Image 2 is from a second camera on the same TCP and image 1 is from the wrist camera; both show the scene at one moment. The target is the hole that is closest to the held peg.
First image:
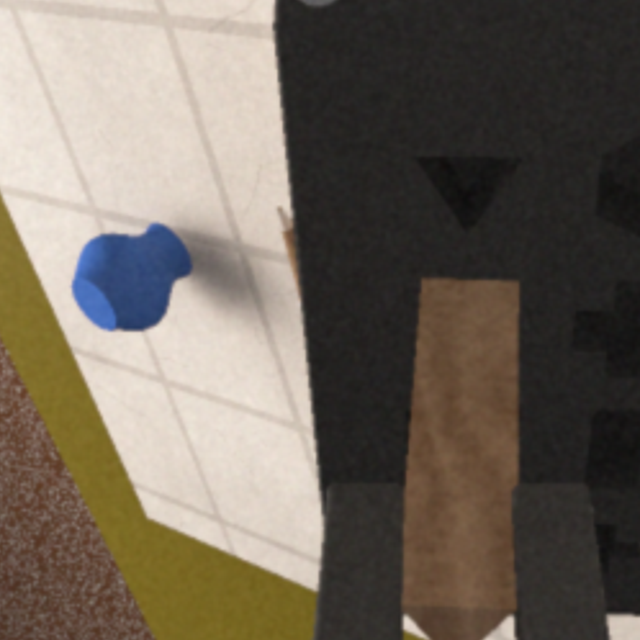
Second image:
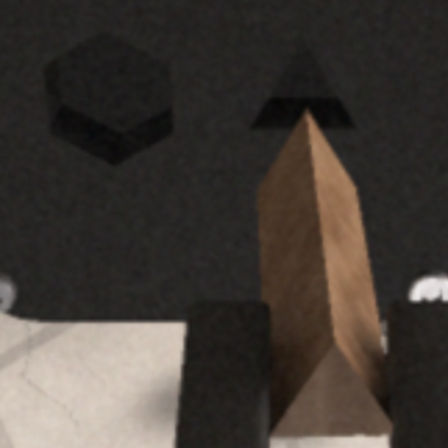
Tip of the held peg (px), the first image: [469, 301]
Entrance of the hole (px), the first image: [469, 184]
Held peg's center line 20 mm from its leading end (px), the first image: [464, 428]
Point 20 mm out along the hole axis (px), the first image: [471, 290]
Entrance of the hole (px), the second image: [303, 99]
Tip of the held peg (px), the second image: [306, 163]
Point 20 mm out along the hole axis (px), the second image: [305, 172]
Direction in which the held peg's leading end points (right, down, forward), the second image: [-0.05, -0.55, 0.84]
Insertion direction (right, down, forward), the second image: [-0.01, -0.54, 0.84]
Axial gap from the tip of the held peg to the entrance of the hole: 20.3 mm
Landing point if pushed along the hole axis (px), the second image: [304, 89]
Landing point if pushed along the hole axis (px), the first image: [467, 193]
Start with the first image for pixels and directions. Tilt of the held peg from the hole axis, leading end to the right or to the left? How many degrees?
2.3° right
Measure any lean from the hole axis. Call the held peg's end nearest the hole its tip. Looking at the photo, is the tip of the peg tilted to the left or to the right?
To the right.
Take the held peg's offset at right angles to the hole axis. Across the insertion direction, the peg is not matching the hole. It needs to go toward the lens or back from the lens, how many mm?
Toward the lens, 1.3 mm.
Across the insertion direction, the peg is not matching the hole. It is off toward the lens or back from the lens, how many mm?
Back from the lens, 1.3 mm.
